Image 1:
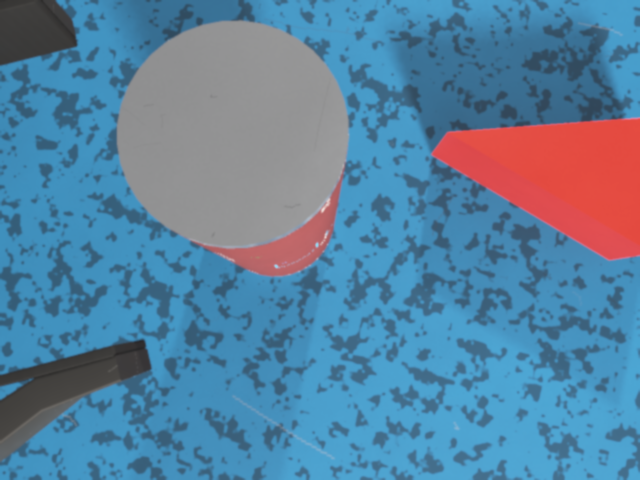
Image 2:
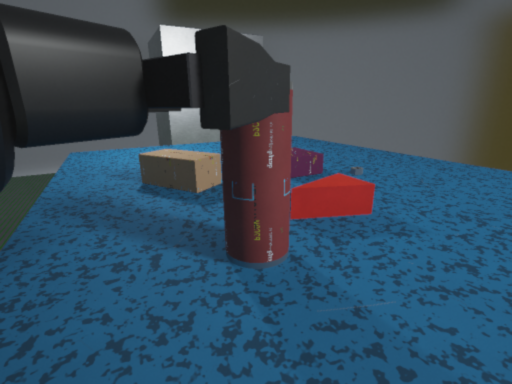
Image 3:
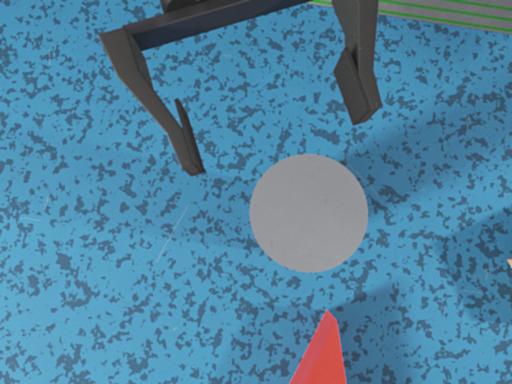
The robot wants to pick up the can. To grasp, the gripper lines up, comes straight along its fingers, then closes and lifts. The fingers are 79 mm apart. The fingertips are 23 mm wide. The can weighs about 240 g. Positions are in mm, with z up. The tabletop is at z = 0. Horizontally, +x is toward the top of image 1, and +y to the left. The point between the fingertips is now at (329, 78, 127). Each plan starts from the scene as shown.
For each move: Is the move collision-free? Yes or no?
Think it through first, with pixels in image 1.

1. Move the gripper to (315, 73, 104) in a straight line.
Path of the gripper's tip: (93, 179) to (142, 247)
Height above the table: 127 mm to 104 mm
Nothing is in the way.
Answer: Yes

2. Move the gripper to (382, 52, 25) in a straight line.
Path of the gripper's tip: (93, 179) to (254, 109)
Height above the table: 127 mm to 25 mm
After 55 mm, a finger hits the can at (214, 252).
Answer: No
